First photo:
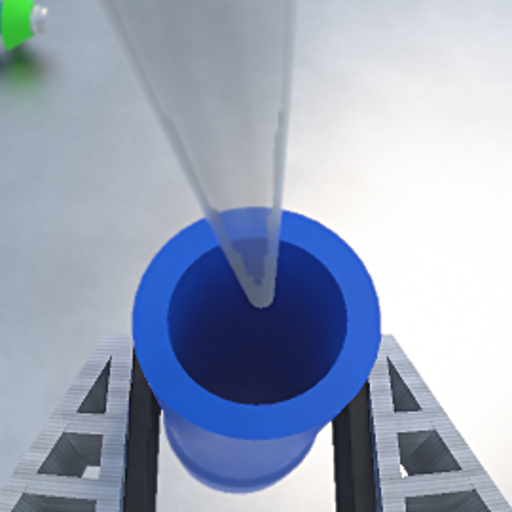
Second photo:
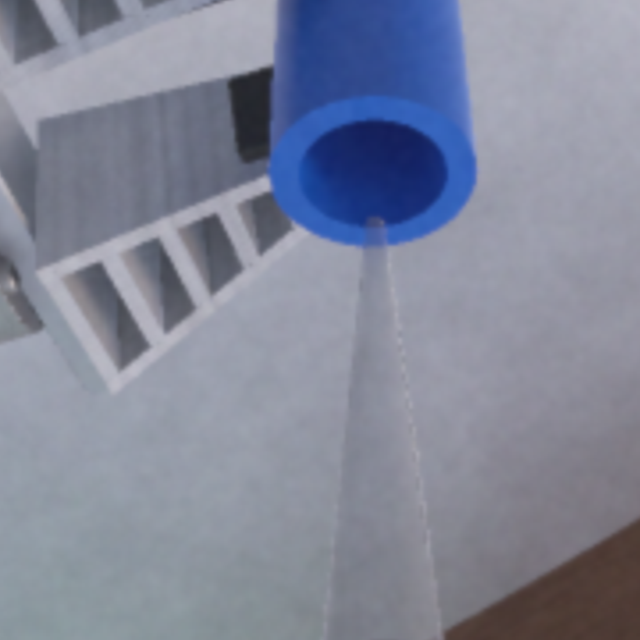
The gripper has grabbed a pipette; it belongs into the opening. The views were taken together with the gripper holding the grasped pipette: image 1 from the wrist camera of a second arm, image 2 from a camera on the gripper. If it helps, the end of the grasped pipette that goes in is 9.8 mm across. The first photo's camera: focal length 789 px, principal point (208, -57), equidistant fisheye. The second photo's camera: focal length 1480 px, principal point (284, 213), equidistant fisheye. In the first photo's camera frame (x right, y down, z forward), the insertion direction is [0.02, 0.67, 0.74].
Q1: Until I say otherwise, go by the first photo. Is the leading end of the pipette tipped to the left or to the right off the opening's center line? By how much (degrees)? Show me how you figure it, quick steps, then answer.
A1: Leading end at (261, 296)
30 mm back along its center line: (222, 100)
If it were straight, that would be at (288, 110)
The difference has a component of 66.6 px to the left
At about 21.54 px/mm, that's 66.6 / 21.54 = 3.1 mm
Its back end leans asin(3.1 / 30) = 6° that way, so its leading end points to the right
Answer: 6° right
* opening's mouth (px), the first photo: (257, 318)
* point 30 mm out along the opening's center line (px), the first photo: (279, 176)
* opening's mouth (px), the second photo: (373, 175)
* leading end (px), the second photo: (374, 224)
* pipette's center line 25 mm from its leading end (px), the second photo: (378, 403)
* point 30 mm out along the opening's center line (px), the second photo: (379, 403)
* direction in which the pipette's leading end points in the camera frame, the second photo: [0.03, -0.64, 0.77]
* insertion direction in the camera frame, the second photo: [0.02, -0.71, 0.70]
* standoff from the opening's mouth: 7.2 mm
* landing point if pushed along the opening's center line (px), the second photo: (373, 175)
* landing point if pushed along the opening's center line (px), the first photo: (257, 318)
